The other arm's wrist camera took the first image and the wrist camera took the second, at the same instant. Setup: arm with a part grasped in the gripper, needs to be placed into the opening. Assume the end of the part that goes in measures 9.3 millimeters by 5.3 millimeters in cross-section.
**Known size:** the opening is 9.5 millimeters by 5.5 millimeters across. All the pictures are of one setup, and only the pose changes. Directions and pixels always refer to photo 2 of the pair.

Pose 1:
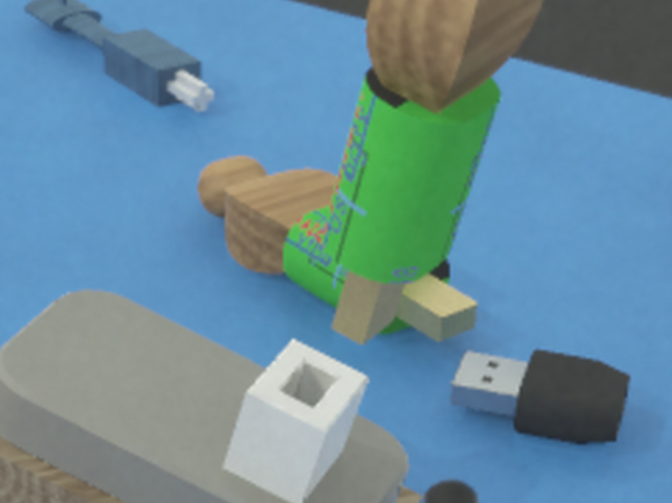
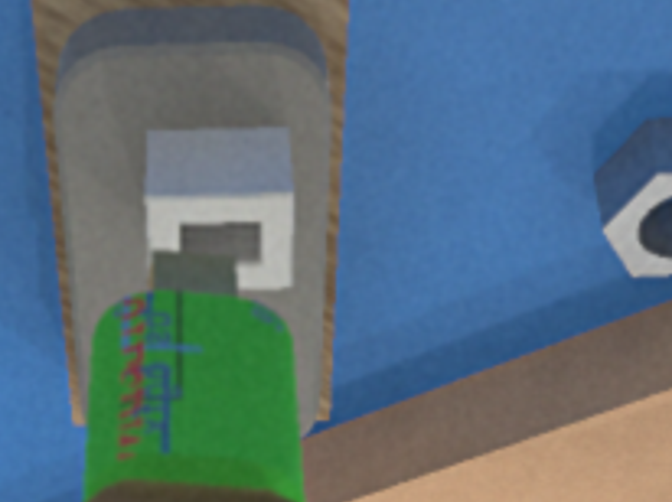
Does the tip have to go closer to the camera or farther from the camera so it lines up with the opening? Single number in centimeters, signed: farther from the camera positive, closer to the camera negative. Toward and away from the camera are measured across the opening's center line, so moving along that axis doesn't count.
0.38
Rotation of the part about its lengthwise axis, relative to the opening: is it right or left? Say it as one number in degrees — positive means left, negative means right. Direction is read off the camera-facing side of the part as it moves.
-8
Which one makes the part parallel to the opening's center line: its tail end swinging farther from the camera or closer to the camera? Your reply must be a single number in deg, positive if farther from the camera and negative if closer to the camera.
-3

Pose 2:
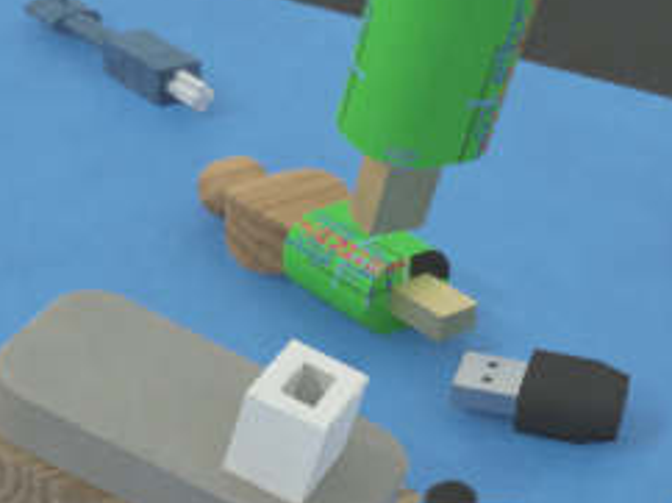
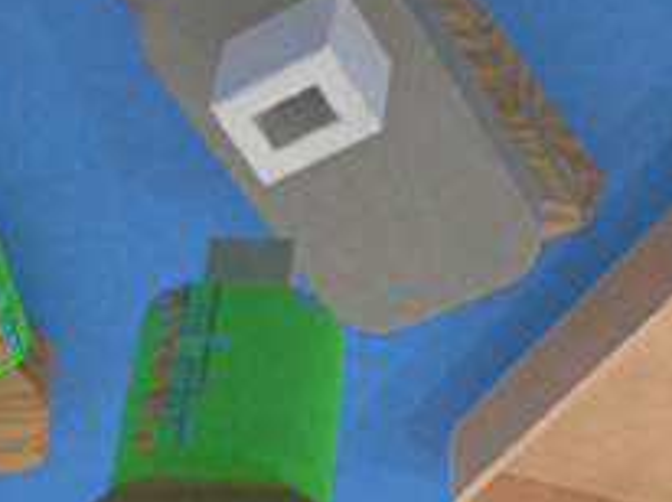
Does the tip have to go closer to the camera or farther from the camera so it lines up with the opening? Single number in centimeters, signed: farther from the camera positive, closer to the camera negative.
0.23
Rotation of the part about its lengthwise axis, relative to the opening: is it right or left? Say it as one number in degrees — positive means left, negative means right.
-33

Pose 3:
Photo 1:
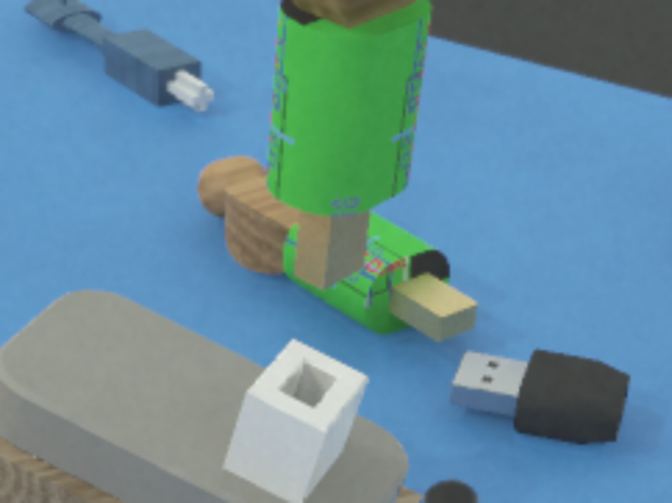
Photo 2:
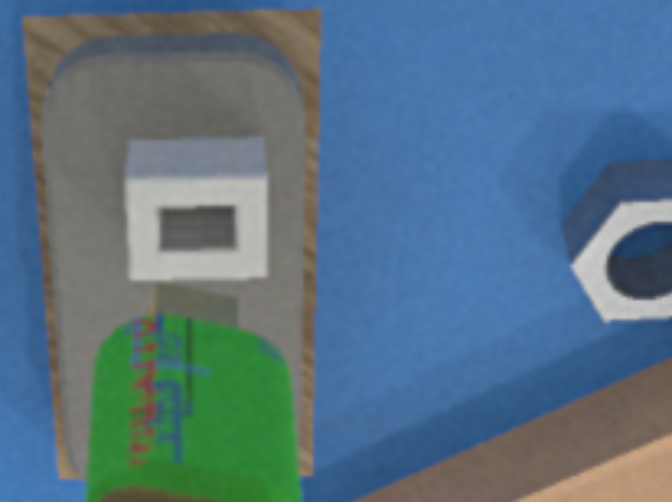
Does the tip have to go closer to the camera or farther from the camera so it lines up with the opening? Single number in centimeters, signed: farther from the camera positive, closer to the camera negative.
-0.26
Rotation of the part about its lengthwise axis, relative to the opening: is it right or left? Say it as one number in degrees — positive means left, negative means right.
-15
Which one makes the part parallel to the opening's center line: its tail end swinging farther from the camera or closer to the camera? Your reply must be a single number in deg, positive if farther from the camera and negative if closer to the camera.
-11

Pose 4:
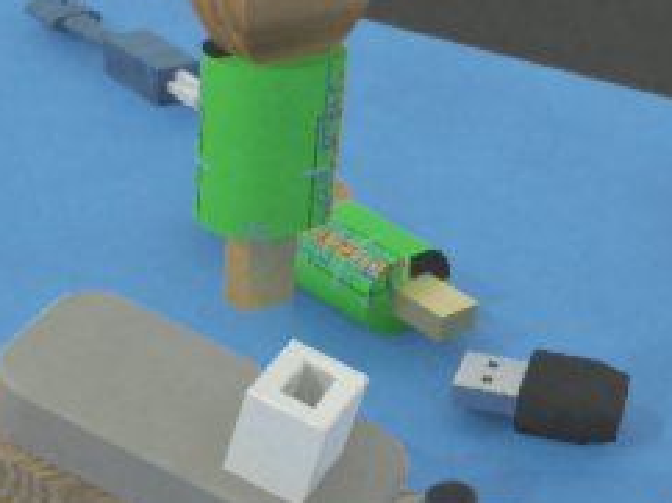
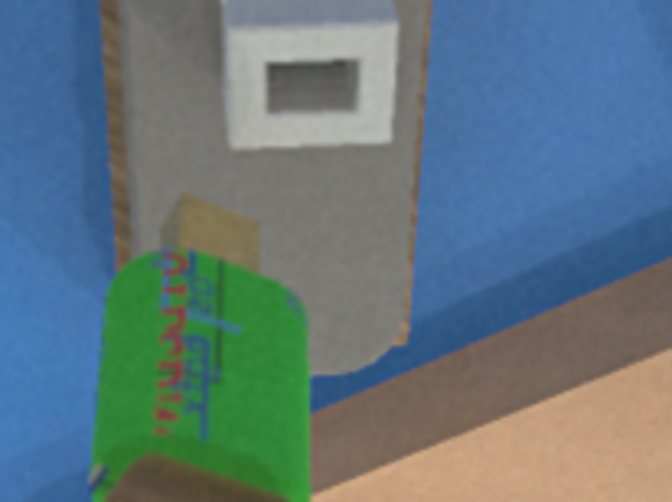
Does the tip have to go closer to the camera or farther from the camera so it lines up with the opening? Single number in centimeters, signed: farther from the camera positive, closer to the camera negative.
-1.25
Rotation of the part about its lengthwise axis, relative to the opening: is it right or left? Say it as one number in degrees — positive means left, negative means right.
-27
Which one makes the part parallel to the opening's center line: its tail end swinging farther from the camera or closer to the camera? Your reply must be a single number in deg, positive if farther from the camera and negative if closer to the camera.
-13

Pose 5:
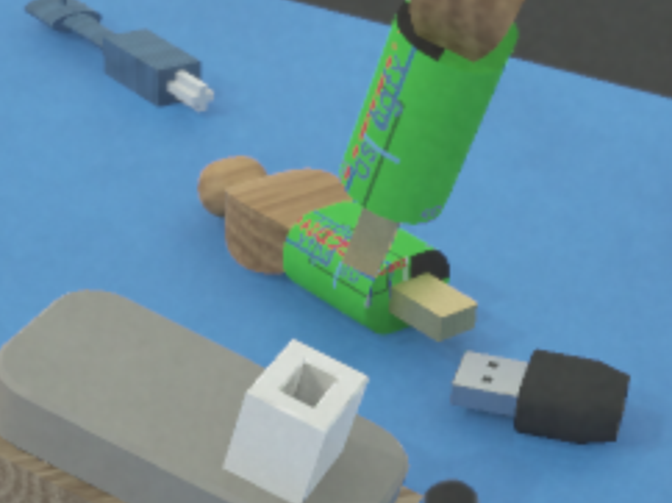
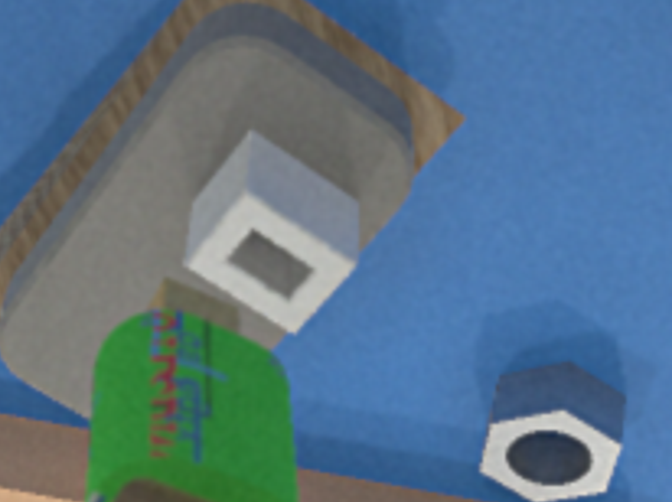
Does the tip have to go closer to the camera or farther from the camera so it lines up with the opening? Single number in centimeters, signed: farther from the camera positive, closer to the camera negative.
0.47
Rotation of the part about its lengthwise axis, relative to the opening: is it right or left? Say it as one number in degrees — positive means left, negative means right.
7
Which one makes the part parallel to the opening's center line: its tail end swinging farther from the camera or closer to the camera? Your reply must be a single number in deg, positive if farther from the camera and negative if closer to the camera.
1
